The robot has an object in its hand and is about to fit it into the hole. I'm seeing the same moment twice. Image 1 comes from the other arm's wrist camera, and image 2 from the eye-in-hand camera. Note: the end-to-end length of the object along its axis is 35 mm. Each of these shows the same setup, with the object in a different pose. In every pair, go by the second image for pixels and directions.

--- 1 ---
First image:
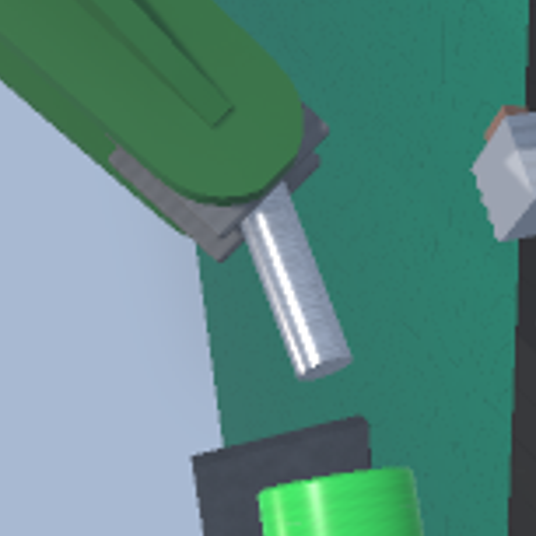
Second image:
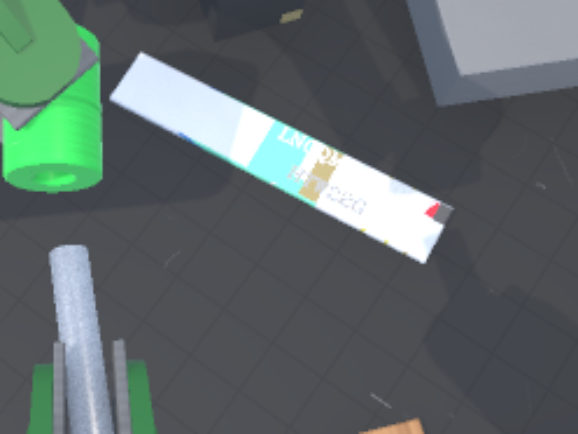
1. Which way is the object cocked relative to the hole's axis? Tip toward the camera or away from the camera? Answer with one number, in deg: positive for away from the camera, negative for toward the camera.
11

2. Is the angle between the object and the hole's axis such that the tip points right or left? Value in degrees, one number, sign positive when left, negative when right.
6

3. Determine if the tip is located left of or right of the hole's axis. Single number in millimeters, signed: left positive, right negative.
-2.2

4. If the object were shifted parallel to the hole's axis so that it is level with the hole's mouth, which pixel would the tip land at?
(67, 180)

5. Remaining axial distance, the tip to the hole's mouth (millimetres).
12.1 mm

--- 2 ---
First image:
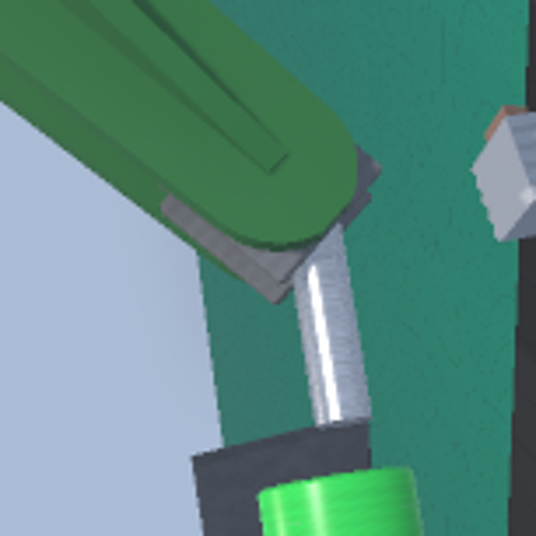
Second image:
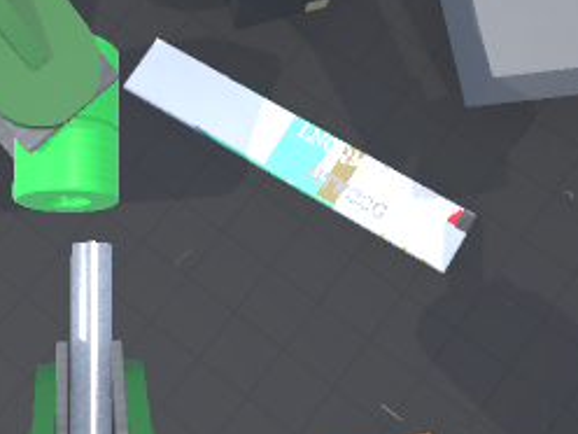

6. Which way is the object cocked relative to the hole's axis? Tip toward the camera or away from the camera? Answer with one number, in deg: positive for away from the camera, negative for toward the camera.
0

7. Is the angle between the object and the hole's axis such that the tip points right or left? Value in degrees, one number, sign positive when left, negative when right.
0

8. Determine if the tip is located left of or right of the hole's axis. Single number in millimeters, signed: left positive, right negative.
-3.9

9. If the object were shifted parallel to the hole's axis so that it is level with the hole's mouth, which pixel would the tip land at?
(91, 205)

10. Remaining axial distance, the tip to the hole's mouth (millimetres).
6.3 mm

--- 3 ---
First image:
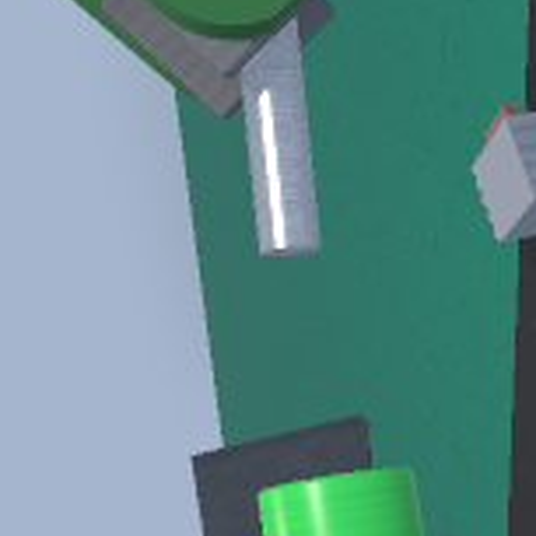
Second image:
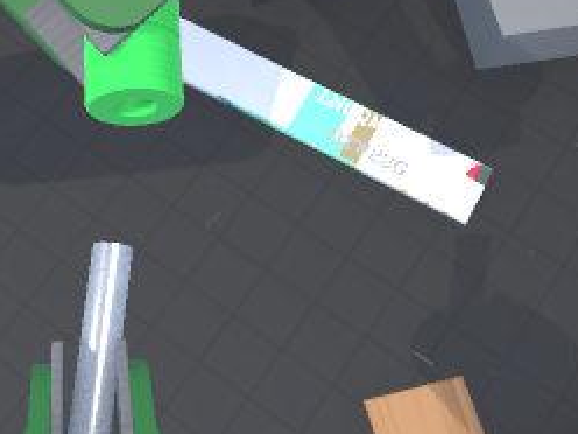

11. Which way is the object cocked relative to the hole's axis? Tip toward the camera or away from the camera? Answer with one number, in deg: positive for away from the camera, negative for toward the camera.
-1

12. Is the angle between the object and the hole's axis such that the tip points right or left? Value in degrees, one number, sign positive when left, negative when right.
-9

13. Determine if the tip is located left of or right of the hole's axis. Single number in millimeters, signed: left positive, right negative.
4.3

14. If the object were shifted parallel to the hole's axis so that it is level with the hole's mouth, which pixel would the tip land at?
(108, 104)

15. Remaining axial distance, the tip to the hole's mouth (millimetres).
23.4 mm
